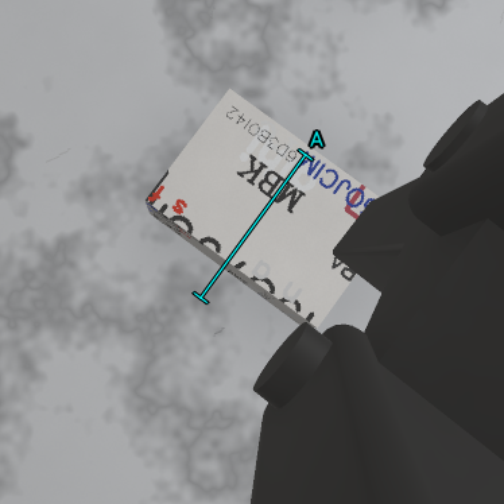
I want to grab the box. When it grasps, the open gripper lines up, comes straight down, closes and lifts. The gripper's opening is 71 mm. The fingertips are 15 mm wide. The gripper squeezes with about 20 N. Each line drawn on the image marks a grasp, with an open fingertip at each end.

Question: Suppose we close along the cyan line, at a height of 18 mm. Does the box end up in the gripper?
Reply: Yes
